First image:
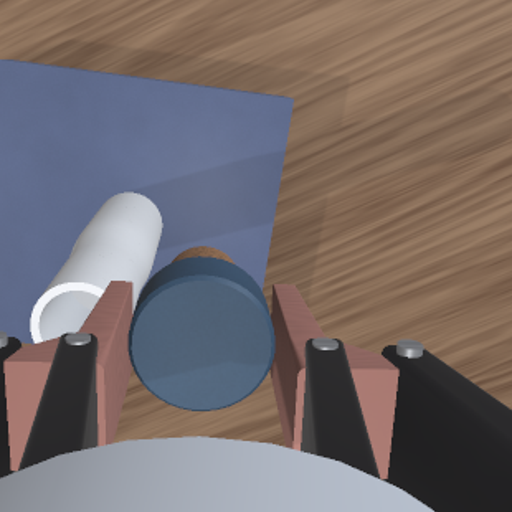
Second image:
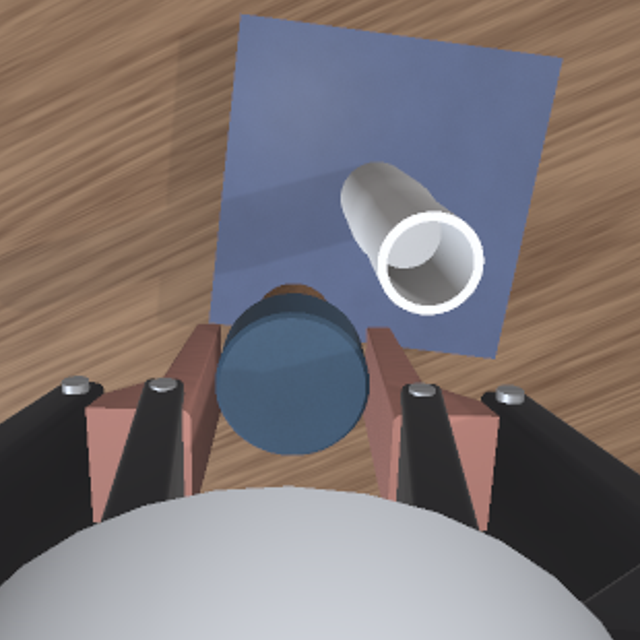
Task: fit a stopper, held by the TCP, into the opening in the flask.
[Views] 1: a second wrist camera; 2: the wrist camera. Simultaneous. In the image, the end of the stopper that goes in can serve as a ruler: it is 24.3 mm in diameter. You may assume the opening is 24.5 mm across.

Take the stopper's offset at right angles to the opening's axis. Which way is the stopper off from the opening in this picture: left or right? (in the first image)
right
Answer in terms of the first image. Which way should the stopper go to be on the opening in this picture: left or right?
left
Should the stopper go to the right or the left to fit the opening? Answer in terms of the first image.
It should go to the left.
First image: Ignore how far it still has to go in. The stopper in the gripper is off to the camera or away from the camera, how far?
To the camera, 26 mm.
